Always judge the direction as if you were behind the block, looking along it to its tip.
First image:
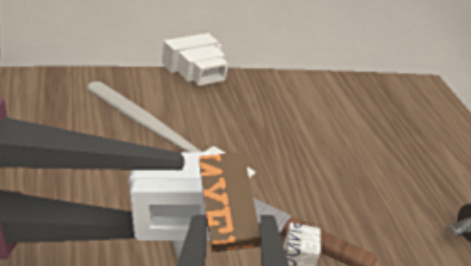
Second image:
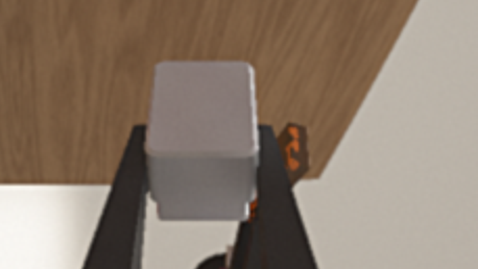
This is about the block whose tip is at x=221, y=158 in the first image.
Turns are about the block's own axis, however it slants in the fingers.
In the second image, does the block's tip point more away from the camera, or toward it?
toward
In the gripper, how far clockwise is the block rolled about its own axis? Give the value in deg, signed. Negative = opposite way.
2
